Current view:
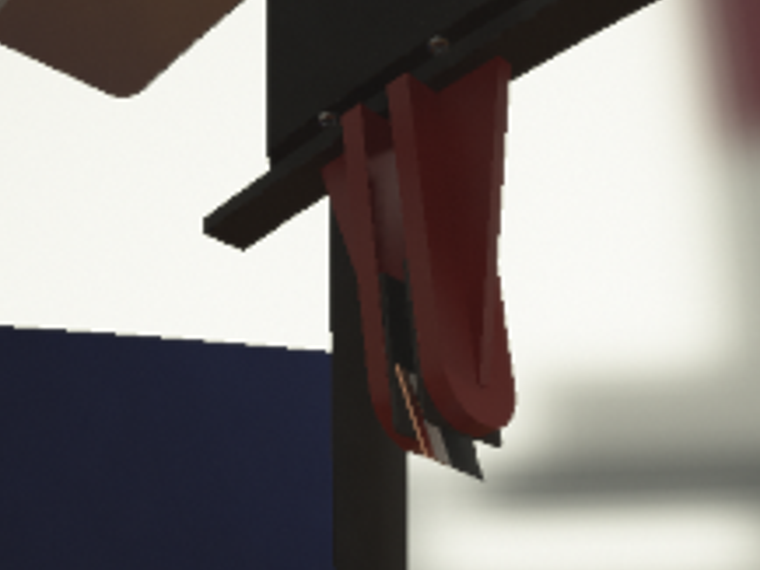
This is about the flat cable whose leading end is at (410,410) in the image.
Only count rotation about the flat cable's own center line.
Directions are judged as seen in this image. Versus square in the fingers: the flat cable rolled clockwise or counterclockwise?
Counterclockwise
